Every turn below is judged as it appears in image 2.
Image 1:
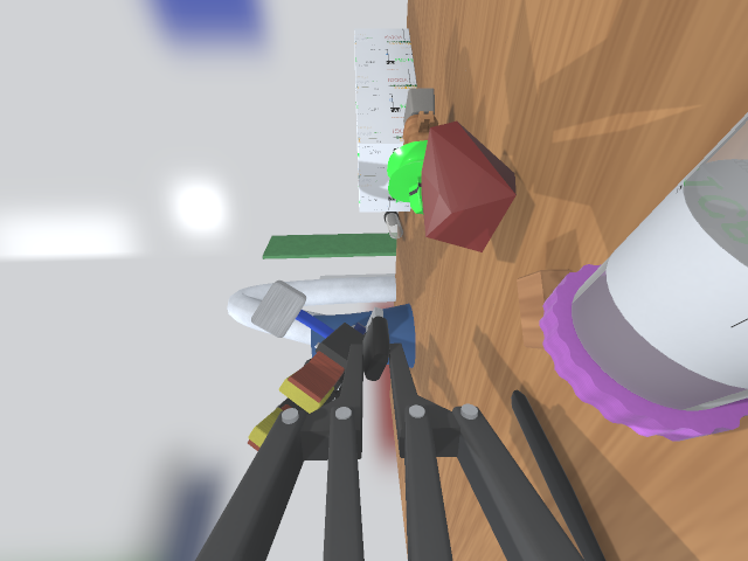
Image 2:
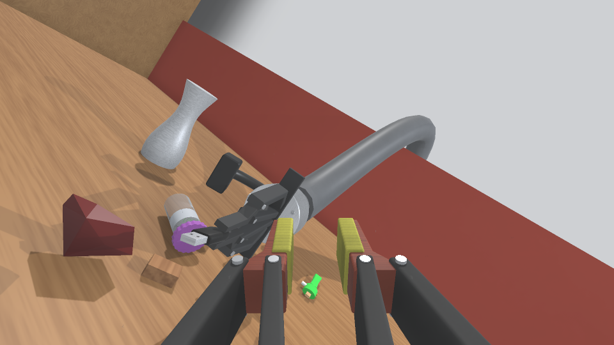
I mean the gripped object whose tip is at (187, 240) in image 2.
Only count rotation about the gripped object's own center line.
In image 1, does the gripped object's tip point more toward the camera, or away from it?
Away
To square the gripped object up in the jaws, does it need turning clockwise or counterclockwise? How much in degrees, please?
Clockwise, 21°
